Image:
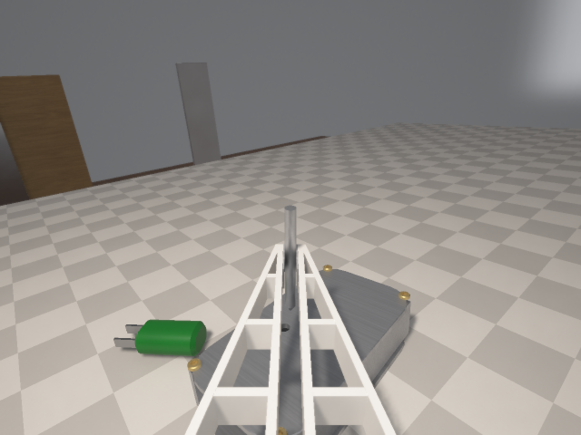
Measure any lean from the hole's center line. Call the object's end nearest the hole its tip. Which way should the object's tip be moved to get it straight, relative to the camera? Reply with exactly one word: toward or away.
toward
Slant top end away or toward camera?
away
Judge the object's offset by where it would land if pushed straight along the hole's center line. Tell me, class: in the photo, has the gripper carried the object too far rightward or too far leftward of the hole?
It has carried it too far rightward.
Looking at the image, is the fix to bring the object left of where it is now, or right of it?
The fix is to bring it left.
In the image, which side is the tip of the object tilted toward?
Left
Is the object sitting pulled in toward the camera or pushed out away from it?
Pulled in toward the camera, 1.7 mm.
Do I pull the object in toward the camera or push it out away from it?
Push it out away from the camera, 1.7 mm.
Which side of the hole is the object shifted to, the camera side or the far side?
The camera side, 1.7 mm.
